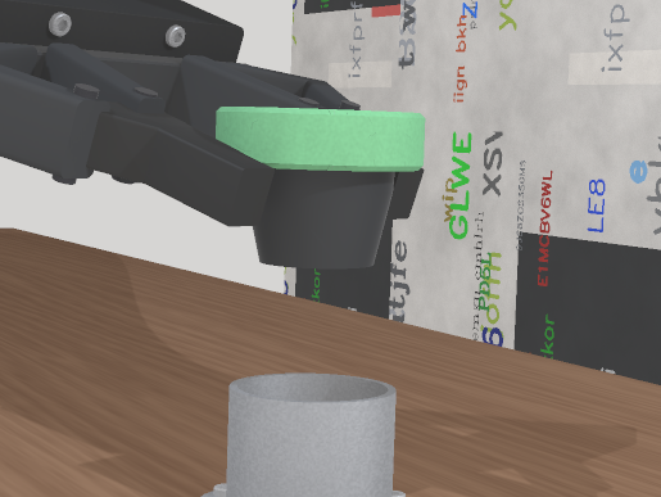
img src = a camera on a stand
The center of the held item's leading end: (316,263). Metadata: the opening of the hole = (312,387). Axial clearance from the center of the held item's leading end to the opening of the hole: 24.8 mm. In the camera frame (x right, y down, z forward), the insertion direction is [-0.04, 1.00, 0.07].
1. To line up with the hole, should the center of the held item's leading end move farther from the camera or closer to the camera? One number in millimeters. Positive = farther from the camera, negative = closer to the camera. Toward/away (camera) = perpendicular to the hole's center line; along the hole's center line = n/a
0.1
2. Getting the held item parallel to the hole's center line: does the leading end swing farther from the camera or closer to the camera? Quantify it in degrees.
Closer, 0.2 degrees
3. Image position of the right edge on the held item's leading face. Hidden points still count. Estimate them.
(373,264)
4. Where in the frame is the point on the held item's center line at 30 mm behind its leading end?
(321,111)
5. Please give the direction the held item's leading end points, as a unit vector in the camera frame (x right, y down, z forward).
[-0.03, 1.00, 0.08]
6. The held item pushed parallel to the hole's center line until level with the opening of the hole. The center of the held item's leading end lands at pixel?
(312,387)
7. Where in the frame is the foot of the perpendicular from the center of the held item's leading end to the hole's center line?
(316,263)
